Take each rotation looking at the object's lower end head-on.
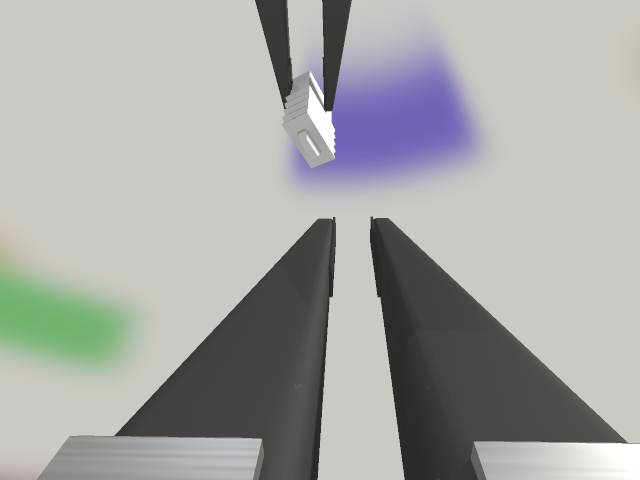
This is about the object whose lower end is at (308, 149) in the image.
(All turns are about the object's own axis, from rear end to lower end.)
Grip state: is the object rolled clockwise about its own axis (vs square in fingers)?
no
